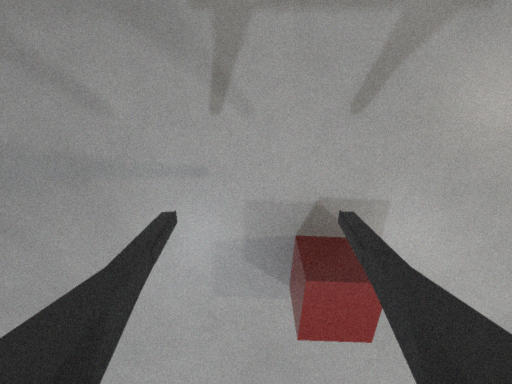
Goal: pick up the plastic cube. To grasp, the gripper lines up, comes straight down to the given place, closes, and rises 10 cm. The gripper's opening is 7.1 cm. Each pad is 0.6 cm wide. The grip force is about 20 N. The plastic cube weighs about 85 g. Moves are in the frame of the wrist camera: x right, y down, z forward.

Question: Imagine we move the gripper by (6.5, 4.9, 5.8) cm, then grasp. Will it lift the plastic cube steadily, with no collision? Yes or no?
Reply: No

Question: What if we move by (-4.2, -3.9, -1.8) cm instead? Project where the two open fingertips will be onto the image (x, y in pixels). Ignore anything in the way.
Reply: (51, 116) and (240, 115)

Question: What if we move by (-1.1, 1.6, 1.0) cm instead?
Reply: (159, 248) and (308, 247)

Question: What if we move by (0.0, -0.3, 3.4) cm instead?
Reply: (194, 206) and (320, 205)

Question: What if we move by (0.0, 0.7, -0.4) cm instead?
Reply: (174, 233) and (340, 233)

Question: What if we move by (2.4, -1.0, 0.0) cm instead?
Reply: (230, 192) and (391, 192)

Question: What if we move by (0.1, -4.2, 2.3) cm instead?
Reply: (191, 132) and (327, 132)
